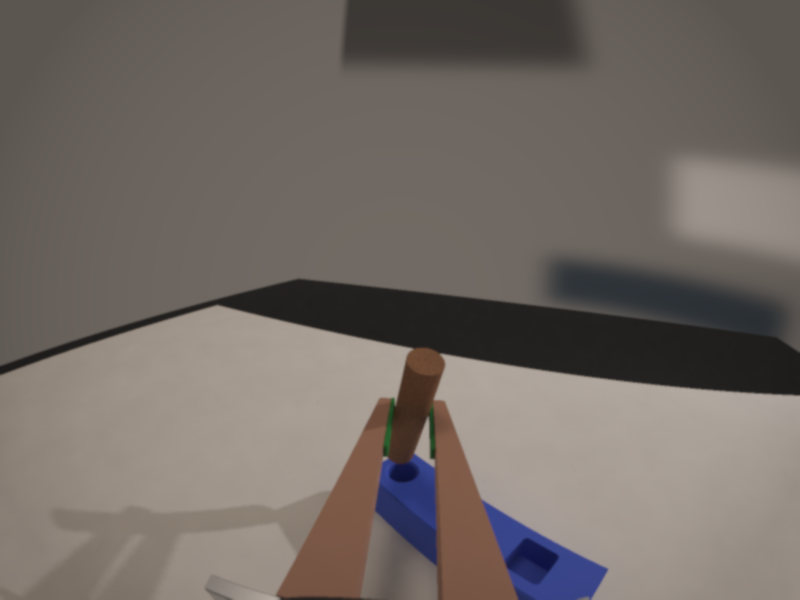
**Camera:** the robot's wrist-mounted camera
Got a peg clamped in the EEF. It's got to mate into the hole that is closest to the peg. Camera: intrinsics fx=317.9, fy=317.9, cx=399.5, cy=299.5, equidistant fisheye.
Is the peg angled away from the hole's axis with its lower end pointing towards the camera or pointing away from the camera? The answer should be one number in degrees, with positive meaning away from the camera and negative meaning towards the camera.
18

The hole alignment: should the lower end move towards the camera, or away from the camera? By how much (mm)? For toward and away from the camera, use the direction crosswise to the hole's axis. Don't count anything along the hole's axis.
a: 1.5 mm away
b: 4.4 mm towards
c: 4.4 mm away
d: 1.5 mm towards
b

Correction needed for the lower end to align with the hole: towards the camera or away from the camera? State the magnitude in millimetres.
4.4 mm towards

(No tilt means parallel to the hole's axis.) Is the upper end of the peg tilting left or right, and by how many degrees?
Right, 8 degrees

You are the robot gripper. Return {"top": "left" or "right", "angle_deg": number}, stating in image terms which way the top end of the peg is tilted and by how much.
{"top": "right", "angle_deg": 8}
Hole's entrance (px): [402, 470]
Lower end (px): [399, 451]
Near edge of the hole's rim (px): [402, 481]
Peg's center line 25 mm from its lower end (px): [406, 429]
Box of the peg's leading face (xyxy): [385, 439, 413, 464]
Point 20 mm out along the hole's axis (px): [402, 447]
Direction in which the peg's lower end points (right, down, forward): [-0.15, 0.84, 0.52]

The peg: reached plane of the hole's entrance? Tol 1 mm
No
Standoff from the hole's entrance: 12.8 mm
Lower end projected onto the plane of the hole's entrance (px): [399, 466]
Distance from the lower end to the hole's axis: 4.8 mm
